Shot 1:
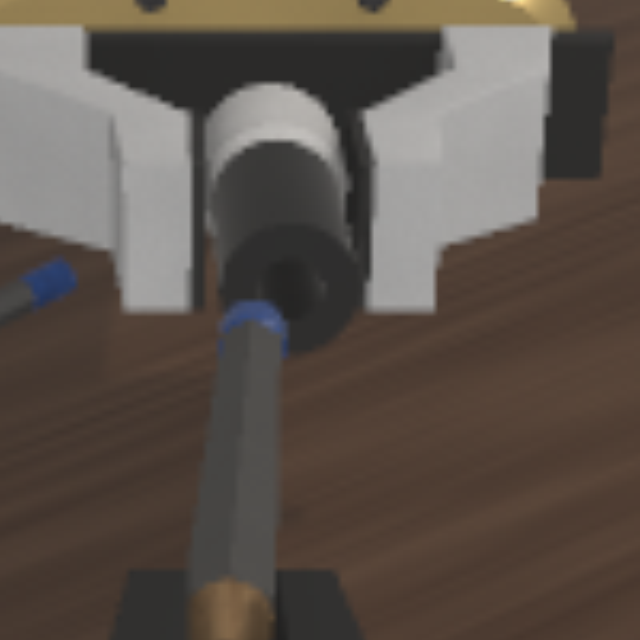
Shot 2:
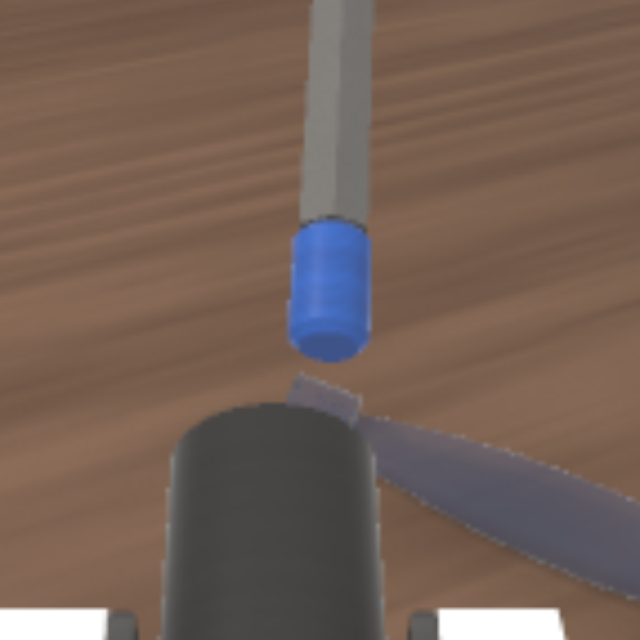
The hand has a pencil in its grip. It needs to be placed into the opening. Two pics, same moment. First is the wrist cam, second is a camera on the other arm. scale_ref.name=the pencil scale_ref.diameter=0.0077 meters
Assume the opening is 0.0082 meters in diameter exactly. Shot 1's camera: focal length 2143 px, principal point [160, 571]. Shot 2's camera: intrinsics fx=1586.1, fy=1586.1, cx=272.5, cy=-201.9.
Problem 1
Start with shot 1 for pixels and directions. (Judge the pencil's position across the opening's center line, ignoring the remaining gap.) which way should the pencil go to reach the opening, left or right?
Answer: right

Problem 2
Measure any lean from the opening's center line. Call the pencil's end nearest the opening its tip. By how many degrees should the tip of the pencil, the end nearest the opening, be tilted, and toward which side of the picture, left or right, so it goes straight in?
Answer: 2° to the left

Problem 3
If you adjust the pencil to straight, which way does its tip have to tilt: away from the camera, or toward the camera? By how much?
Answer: Toward the camera, 12 degrees

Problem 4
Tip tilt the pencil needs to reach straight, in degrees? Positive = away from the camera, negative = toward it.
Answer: -12°

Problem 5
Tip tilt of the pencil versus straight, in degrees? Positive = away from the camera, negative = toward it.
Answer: +12°
